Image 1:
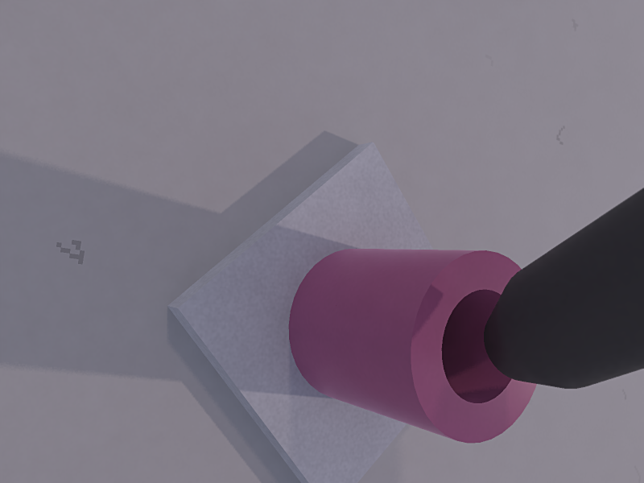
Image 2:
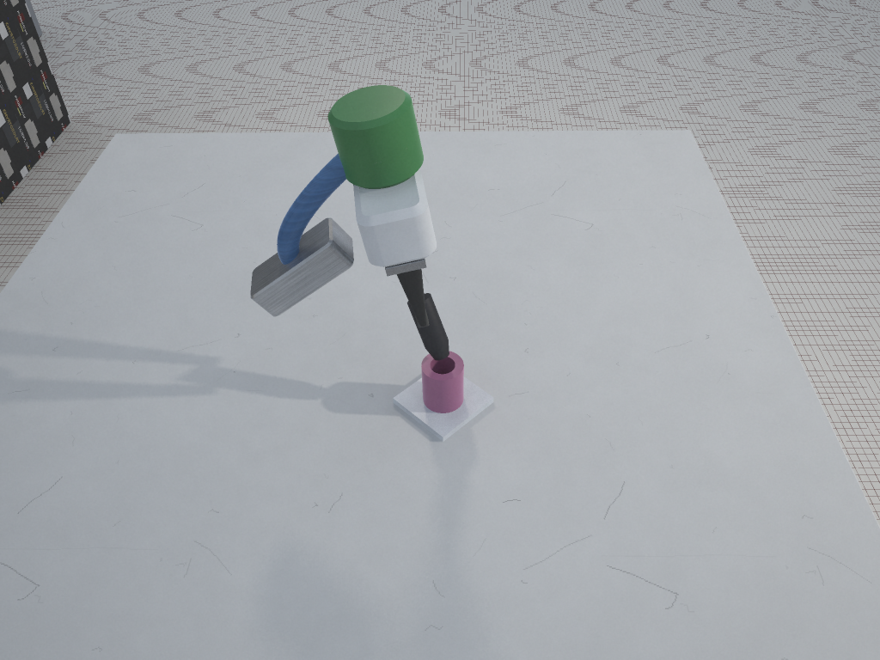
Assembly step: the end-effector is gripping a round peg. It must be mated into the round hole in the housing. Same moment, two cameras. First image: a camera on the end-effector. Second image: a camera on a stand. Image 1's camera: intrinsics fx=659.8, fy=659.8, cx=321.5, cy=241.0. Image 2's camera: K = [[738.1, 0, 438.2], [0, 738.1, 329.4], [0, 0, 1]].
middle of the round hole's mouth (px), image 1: (483, 346)
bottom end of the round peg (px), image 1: (518, 343)
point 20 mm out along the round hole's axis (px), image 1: (597, 366)
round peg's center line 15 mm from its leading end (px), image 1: (578, 314)
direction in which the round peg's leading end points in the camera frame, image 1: [-0.26, 0.39, 0.89]
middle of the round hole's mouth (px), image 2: (442, 365)
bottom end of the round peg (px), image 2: (441, 356)
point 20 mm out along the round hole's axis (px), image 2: (442, 344)
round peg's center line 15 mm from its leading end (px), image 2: (434, 337)
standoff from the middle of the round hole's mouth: 7.1 mm
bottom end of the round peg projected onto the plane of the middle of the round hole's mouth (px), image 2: (442, 363)
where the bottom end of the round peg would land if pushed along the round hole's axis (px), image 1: (482, 337)
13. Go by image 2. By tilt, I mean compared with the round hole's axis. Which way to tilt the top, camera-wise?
Toward the camera.
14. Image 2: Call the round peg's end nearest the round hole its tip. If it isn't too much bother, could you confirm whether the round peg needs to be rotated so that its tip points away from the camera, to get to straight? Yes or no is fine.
Yes
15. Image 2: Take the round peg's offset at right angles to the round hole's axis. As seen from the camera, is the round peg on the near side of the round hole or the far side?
far
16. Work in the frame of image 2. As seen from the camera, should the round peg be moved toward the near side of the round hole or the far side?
near
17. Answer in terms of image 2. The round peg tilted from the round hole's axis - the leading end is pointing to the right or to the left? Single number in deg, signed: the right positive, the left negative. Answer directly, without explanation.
18.9
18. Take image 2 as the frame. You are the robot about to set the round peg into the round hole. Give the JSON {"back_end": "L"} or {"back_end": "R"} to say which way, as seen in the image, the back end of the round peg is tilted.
{"back_end": "L"}
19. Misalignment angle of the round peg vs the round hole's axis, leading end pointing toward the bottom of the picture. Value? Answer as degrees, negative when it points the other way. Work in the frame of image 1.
19.0
